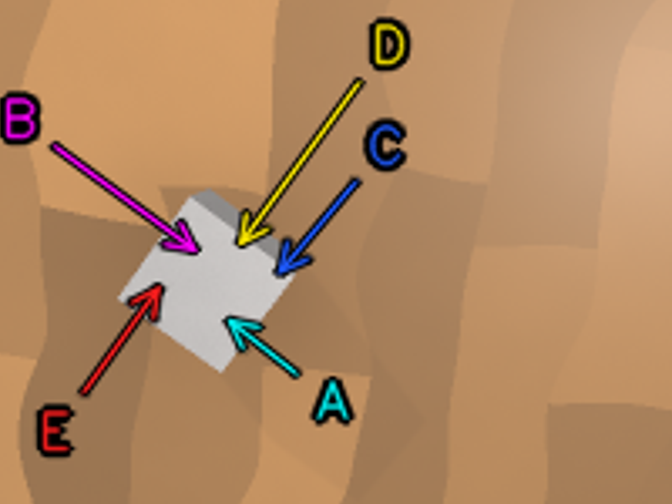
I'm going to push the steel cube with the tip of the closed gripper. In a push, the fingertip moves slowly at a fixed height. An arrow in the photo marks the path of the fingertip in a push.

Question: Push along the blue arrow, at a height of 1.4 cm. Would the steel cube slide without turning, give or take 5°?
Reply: No.
